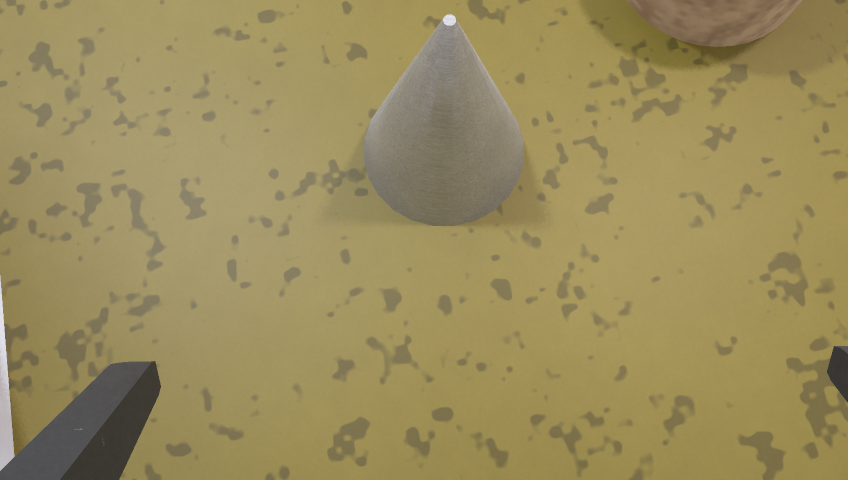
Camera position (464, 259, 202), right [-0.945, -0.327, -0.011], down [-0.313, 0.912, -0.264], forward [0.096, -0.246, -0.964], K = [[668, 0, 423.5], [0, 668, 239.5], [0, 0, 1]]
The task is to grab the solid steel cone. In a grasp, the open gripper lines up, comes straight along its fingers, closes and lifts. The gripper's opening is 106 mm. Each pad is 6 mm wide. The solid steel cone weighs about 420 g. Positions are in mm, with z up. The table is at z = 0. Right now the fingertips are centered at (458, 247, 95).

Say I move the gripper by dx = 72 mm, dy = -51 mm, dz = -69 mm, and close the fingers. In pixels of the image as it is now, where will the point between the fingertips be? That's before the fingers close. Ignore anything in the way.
(285, 131)

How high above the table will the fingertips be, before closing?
26 mm

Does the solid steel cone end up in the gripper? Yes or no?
No

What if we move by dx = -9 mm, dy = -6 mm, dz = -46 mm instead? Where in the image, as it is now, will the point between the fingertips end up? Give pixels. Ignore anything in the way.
(520, 372)
